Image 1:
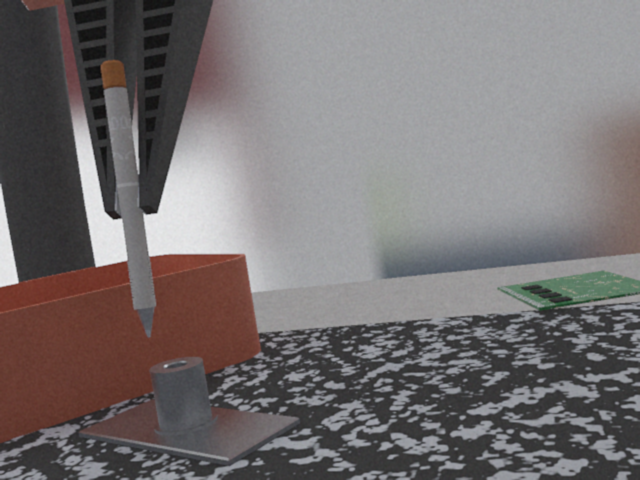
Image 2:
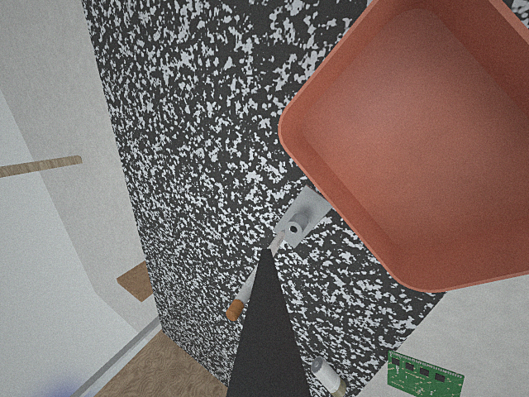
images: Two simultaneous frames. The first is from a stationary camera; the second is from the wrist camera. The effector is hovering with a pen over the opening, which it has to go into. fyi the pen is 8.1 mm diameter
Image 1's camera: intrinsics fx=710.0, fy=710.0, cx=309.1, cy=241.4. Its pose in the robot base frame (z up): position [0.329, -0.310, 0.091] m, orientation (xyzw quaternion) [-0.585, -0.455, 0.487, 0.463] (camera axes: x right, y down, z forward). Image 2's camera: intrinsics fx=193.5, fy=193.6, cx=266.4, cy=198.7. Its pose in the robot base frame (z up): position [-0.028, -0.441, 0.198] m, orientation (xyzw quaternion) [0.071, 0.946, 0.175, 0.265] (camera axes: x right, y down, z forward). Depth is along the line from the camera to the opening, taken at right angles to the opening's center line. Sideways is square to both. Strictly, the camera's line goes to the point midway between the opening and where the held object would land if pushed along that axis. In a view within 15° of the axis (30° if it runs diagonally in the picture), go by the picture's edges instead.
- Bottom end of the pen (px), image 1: x=149, y=337
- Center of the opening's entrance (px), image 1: x=176, y=364
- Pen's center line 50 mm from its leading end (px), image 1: x=131, y=204
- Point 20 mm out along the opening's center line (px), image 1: x=167, y=313
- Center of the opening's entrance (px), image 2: x=293, y=229
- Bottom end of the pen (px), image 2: x=285, y=229
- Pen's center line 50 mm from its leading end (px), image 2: x=265, y=260
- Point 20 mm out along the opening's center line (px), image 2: x=286, y=239
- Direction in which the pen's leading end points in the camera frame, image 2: [0.40, -0.39, 0.83]
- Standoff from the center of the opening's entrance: 12.7 mm
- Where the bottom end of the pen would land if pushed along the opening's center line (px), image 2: x=289, y=223
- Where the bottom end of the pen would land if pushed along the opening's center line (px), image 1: x=154, y=370
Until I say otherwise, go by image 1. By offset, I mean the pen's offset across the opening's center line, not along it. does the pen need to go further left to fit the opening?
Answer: no
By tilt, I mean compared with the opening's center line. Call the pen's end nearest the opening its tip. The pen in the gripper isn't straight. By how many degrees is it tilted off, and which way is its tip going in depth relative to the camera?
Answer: 5°, tip toward the camera
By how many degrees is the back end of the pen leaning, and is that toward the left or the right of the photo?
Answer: 2°, toward the right.
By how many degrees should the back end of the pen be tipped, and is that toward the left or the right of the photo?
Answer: 2°, toward the left.
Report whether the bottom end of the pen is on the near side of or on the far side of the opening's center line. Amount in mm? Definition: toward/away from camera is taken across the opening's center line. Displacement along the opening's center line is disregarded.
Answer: Near side, 1.7 mm
